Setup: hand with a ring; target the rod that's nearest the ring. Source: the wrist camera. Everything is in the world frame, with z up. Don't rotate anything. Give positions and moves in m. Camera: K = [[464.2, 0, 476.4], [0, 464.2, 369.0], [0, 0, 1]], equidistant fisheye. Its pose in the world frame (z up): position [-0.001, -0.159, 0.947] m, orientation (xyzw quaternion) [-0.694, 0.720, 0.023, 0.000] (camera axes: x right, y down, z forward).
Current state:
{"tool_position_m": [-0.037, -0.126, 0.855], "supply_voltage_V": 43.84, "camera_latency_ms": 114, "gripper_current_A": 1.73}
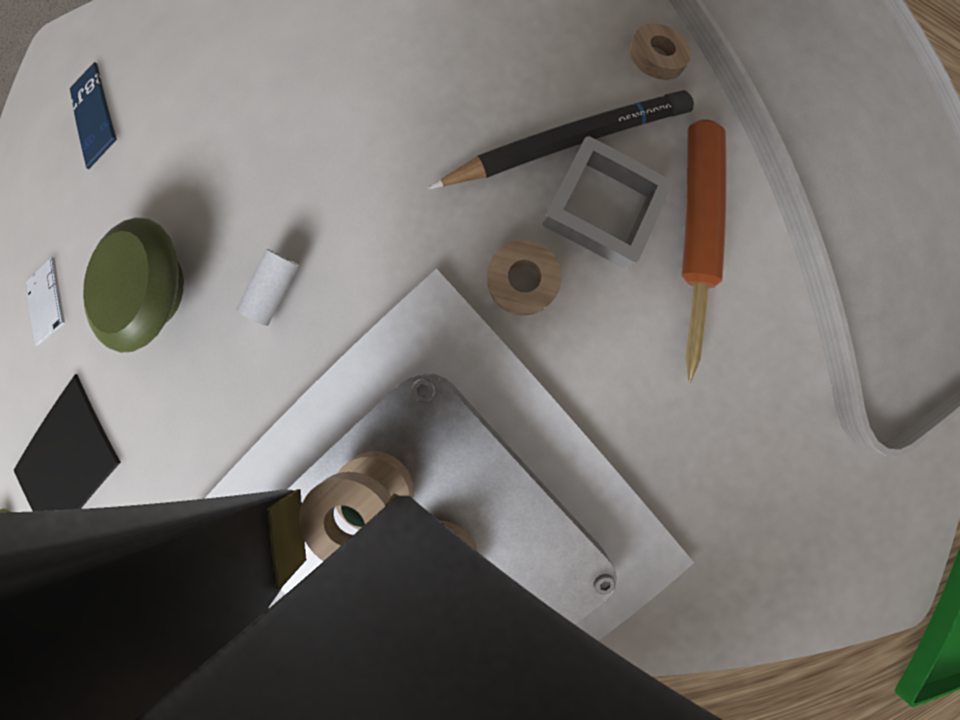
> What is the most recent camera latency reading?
114 ms

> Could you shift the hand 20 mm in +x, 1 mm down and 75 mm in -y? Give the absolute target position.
[-0.017, -0.201, 0.854]

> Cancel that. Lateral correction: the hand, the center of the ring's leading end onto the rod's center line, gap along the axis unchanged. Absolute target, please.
[-0.037, -0.126, 0.855]
